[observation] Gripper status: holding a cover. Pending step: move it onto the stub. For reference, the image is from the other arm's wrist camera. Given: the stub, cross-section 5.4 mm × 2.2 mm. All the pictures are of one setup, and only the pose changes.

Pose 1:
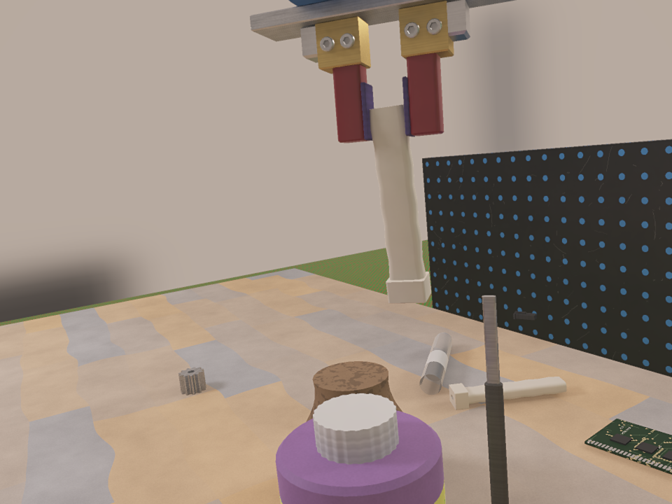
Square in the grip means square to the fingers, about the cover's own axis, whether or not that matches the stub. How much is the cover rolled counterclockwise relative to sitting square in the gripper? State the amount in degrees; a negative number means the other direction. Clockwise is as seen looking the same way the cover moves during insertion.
-1
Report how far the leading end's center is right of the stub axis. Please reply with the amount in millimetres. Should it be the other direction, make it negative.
-31.4
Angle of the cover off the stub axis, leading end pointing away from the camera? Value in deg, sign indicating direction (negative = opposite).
5
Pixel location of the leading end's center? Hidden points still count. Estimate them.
(410, 298)
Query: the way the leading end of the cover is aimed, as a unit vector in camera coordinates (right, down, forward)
[0.14, 0.96, 0.24]
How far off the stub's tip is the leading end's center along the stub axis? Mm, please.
1.0 mm

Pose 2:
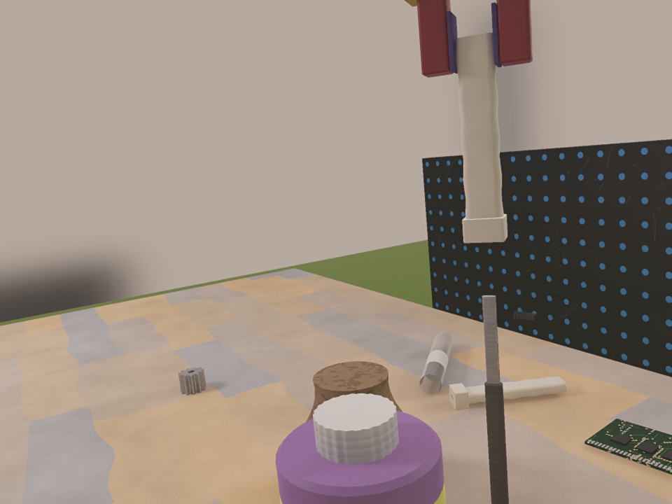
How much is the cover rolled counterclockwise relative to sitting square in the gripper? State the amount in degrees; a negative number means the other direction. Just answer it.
0
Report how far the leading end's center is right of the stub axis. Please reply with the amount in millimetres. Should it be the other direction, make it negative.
0.0
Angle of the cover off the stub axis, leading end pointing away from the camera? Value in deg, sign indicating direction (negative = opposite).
0
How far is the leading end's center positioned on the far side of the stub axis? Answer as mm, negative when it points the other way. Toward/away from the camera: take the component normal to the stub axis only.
0.0
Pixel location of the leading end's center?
(485, 240)
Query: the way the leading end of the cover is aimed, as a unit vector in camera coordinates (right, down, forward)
[0.10, 0.98, 0.16]
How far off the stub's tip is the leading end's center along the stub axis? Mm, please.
22.9 mm

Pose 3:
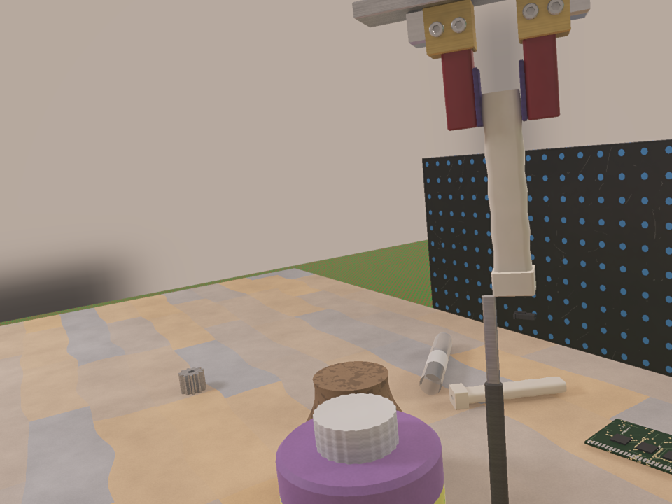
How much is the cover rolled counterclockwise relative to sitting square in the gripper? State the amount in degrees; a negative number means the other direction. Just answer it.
-2
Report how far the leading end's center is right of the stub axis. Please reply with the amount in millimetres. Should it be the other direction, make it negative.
10.0
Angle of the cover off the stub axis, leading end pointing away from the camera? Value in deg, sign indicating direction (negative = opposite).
1
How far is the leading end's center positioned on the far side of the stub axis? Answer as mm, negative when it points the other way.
-1.1
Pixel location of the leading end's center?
(514, 292)
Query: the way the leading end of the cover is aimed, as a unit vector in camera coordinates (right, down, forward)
[0.13, 0.98, 0.18]
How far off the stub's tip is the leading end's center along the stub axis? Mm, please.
1.7 mm

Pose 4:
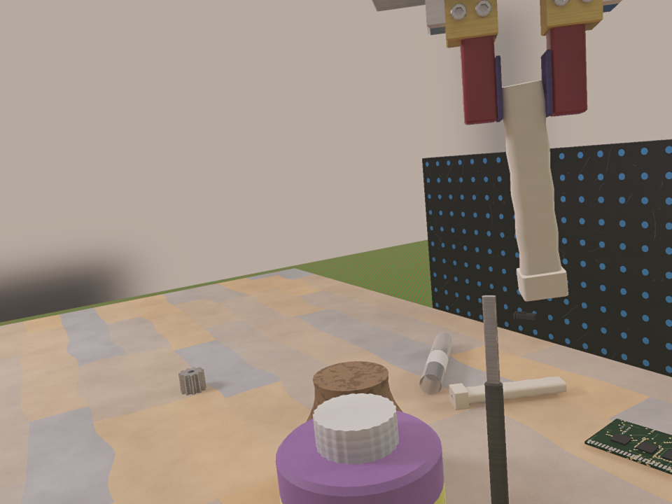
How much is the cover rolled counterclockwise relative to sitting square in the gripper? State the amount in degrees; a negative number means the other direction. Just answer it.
4
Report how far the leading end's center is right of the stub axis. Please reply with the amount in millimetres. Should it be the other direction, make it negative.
20.1
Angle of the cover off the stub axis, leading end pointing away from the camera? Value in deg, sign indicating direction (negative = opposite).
6
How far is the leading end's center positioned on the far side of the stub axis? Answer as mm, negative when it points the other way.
-8.6
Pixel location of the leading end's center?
(543, 293)
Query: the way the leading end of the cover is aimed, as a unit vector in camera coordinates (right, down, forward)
[0.19, 0.95, 0.24]
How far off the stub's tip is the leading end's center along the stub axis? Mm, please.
3.0 mm

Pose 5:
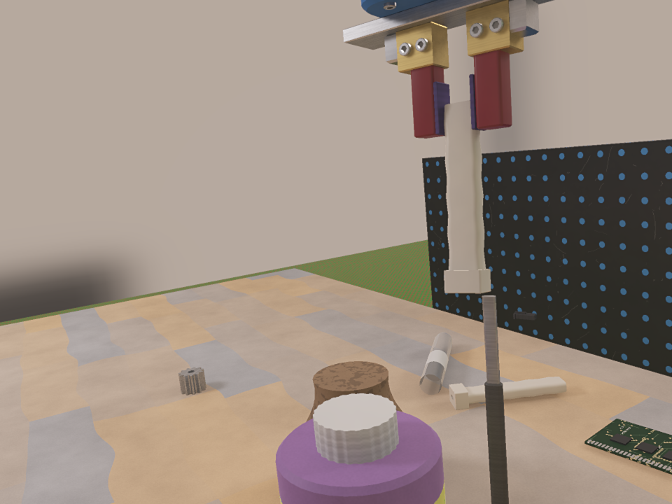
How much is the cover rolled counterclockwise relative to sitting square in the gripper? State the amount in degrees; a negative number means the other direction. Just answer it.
7
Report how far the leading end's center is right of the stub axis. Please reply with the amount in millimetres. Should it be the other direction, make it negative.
-8.2
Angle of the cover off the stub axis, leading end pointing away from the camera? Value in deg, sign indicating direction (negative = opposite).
-10
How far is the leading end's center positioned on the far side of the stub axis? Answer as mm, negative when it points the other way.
2.0
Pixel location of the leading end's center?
(467, 292)
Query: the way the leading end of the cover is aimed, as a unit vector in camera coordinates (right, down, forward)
[0.03, 1.00, -0.01]
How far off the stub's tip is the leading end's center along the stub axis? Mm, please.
1.5 mm

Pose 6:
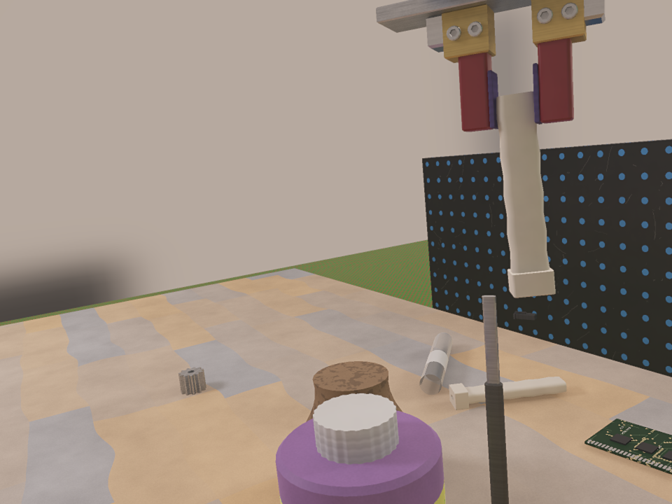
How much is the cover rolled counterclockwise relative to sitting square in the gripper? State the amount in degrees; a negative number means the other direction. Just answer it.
19
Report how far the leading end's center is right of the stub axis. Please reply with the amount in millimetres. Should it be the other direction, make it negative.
16.5
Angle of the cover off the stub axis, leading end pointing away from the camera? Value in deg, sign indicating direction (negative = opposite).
-1
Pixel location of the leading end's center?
(531, 292)
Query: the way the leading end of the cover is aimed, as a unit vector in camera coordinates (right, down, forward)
[0.13, 0.98, 0.14]
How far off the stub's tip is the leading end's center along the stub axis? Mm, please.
0.6 mm

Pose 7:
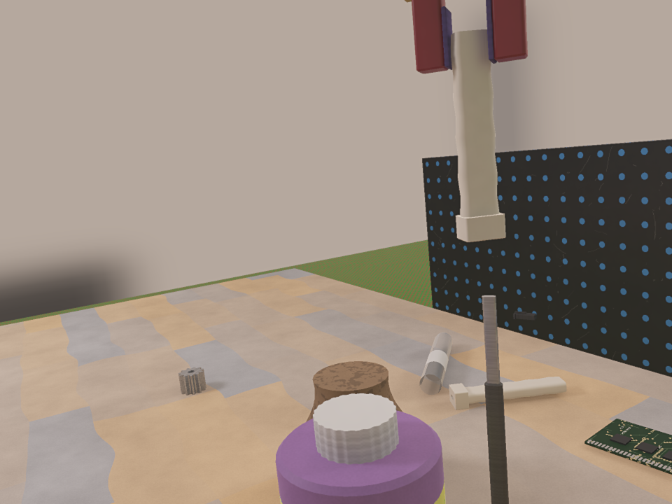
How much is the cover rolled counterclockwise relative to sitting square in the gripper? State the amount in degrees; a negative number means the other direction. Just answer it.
29
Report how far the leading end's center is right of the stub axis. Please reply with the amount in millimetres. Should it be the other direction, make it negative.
-1.8
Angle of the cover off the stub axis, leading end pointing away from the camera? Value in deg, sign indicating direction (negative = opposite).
0
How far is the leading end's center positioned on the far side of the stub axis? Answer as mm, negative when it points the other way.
-2.7
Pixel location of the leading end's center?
(481, 238)
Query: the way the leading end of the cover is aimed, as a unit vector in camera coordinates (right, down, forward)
[0.10, 0.98, 0.16]
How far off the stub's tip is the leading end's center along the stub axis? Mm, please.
24.2 mm

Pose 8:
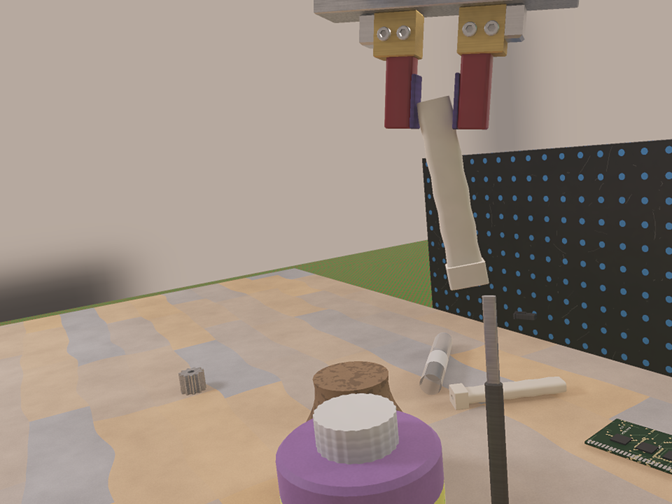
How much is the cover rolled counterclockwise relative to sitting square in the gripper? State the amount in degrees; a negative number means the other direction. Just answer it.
14
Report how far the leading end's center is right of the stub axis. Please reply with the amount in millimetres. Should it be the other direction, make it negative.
-7.7
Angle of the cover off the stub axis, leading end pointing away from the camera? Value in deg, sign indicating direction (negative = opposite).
-1
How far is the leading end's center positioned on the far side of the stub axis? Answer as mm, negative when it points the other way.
8.2
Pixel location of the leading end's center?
(468, 284)
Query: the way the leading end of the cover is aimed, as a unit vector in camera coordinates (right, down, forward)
[0.21, 0.97, 0.11]
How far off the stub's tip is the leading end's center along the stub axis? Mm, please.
3.2 mm
